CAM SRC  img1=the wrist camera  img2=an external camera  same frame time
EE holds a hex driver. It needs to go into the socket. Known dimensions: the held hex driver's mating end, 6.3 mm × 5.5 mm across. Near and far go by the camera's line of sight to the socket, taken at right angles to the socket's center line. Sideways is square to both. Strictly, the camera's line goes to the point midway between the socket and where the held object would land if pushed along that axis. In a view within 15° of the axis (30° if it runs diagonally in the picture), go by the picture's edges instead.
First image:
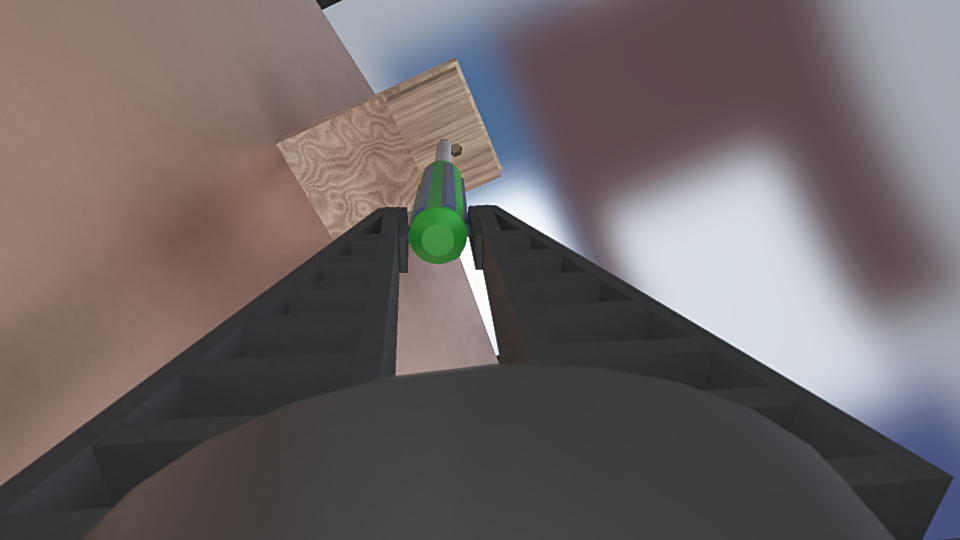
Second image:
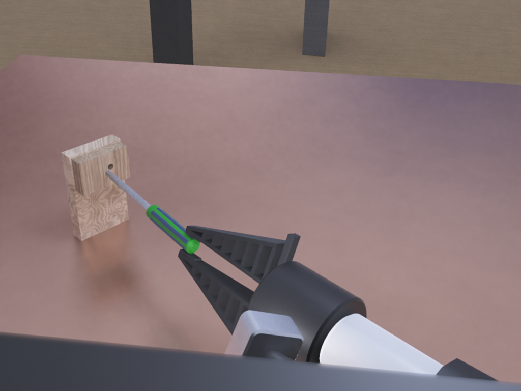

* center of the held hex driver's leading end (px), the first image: (444, 144)
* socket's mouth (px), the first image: (455, 150)
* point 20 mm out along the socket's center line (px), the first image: (458, 161)
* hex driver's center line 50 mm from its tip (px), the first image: (442, 162)
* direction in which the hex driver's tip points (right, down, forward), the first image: [-0.05, -0.34, 0.94]
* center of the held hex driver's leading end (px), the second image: (107, 172)
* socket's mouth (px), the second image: (110, 166)
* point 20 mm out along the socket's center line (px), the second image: (122, 174)
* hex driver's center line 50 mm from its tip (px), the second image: (133, 194)
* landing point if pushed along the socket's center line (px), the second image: (106, 171)
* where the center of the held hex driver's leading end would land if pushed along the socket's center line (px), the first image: (443, 143)

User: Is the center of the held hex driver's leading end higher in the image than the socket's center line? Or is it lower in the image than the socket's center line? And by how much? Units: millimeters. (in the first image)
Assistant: higher, 3.2 mm

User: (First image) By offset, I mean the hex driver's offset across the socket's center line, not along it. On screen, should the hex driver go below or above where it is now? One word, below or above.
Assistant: below

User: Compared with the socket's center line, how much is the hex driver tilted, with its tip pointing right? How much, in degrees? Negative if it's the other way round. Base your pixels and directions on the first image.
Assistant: +3

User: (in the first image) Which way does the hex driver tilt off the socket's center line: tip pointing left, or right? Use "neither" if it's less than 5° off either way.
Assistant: neither

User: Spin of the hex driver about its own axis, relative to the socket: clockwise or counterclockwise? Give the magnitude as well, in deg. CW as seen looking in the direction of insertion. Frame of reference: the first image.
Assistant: clockwise, 24°

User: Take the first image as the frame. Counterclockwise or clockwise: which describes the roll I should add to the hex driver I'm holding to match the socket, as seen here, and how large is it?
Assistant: Counterclockwise, 24°.

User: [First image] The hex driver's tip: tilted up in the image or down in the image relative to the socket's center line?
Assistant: down

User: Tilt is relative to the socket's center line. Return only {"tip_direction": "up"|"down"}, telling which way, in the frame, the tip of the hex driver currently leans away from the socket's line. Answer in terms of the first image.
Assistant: {"tip_direction": "down"}

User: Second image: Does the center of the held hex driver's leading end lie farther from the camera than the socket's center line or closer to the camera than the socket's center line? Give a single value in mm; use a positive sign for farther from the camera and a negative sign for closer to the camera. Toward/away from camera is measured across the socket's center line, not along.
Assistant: -0.8
